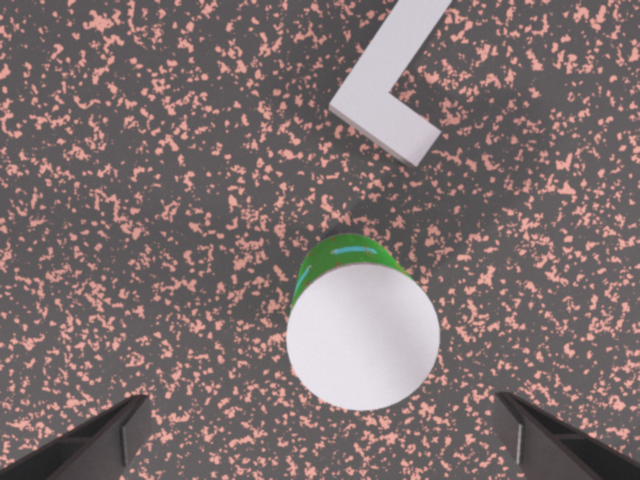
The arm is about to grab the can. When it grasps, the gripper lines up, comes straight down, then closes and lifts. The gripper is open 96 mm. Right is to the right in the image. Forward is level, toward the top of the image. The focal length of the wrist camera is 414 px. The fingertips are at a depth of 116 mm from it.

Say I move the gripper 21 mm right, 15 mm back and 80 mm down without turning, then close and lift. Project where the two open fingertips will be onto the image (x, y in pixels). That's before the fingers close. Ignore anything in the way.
(263, 347) and (464, 346)

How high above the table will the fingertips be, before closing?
112 mm

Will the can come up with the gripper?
No
